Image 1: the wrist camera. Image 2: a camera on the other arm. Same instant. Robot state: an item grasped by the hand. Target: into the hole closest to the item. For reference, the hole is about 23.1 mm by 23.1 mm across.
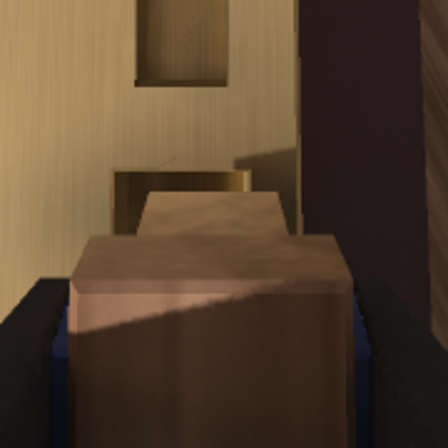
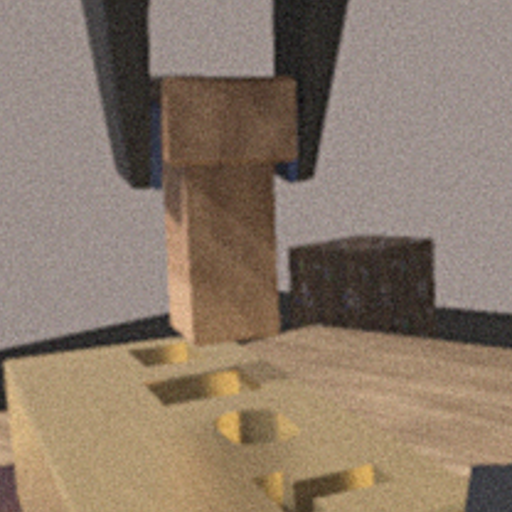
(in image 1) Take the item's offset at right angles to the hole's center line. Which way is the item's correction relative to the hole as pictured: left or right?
Left

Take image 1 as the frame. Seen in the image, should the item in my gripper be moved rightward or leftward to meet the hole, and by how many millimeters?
Leftward, 5.7 mm

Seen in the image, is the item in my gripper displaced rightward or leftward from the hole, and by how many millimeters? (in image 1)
Rightward, 5.7 mm

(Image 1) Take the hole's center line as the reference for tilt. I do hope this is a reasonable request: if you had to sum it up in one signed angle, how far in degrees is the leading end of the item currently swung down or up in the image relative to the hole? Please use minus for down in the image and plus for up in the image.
+4°

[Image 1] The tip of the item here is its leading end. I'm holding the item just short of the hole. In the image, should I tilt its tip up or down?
Down
